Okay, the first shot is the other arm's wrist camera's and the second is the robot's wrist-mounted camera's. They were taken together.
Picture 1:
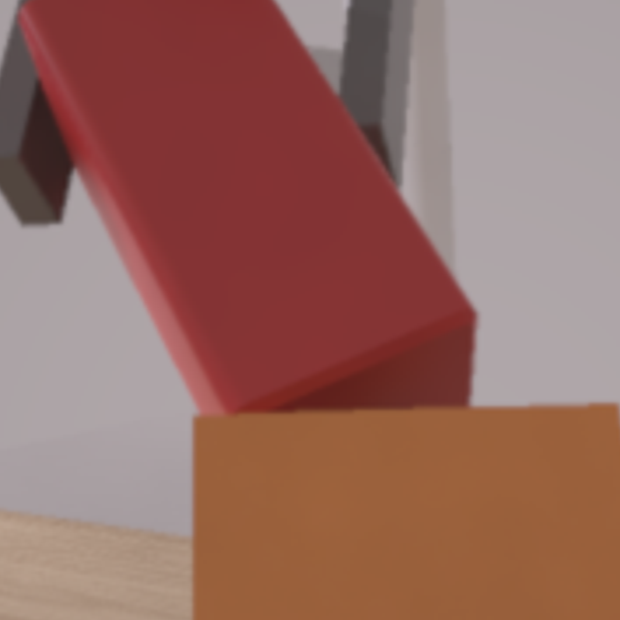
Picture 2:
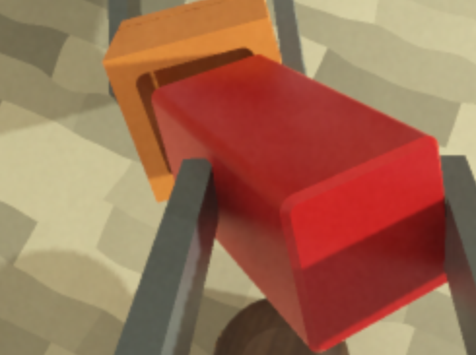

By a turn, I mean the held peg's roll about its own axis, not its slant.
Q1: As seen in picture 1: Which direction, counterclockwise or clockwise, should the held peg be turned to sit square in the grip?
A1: counterclockwise

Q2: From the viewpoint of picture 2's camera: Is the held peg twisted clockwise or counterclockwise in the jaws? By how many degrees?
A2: 10° counterclockwise

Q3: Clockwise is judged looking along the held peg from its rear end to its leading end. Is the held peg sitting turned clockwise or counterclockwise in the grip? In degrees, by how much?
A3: 10° counterclockwise
